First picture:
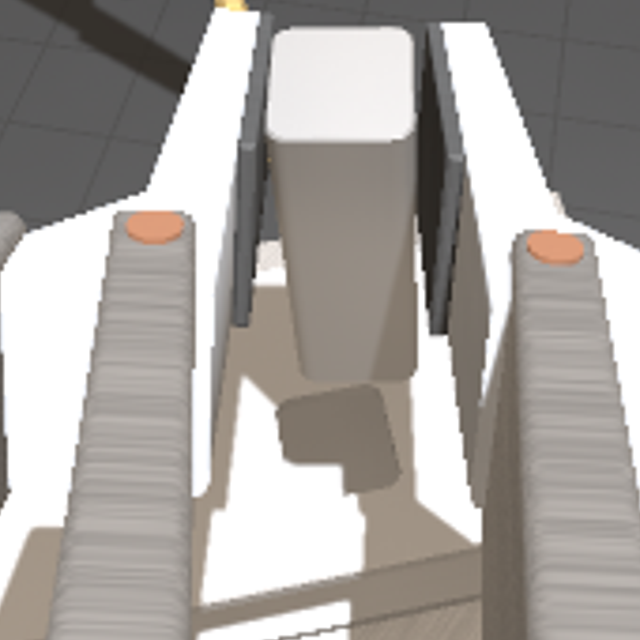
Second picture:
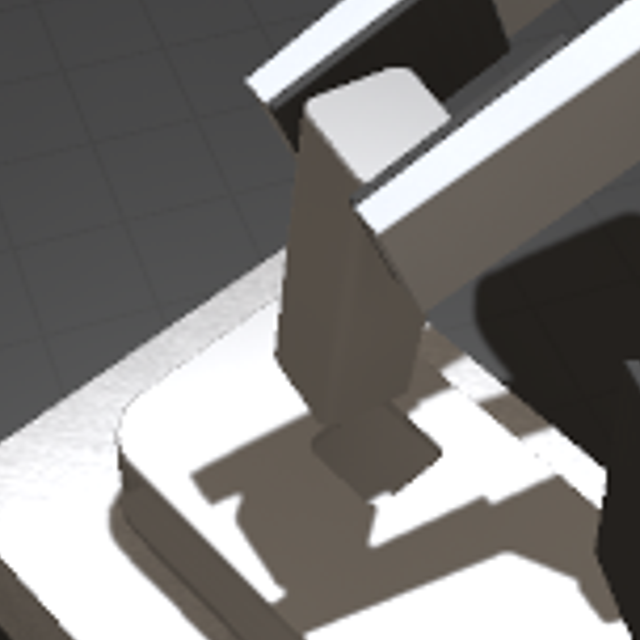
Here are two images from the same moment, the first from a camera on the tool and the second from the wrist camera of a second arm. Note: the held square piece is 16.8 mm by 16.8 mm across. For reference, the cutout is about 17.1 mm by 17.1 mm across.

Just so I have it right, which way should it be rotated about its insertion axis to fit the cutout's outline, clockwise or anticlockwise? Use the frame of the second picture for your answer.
Anticlockwise

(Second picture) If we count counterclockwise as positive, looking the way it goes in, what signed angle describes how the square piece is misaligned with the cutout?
-13°

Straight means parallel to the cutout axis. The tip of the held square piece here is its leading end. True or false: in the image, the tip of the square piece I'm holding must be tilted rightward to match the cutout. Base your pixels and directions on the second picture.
True

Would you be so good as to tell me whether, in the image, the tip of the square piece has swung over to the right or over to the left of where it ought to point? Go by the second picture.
It has swung 2° over to the left.

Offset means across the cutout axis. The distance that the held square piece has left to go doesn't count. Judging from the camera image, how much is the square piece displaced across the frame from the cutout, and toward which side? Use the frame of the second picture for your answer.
7.3 mm toward the left

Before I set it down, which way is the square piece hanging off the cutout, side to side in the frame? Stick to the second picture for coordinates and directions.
Left

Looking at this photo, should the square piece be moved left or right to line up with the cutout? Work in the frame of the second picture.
It should be moved right.

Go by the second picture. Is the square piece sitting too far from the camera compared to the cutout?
No

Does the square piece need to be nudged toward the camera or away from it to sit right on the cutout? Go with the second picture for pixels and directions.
Away from it
